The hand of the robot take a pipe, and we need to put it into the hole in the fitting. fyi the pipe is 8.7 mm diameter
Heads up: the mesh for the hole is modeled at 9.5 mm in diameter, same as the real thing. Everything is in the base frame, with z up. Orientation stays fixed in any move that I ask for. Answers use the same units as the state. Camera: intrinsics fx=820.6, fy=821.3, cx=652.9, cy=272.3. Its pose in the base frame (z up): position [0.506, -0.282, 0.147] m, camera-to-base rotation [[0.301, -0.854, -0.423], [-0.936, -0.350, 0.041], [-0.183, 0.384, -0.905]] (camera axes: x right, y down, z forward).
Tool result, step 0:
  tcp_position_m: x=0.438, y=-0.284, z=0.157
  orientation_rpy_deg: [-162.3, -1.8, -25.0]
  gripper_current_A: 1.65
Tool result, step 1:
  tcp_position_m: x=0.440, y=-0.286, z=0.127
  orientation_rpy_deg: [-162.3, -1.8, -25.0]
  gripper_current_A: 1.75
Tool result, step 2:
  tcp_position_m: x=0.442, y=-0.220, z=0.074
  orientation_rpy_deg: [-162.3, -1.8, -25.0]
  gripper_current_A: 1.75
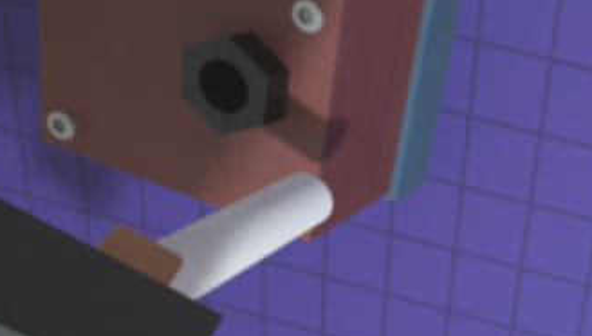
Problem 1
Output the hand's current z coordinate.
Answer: 0.074
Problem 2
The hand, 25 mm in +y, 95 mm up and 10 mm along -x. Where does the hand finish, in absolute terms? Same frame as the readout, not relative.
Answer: x=0.432, y=-0.195, z=0.169
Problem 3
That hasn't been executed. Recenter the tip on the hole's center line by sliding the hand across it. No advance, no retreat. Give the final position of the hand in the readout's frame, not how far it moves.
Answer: x=0.451, y=-0.196, z=0.074
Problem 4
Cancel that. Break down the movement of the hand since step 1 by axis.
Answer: x=0.002, y=0.066, z=-0.053
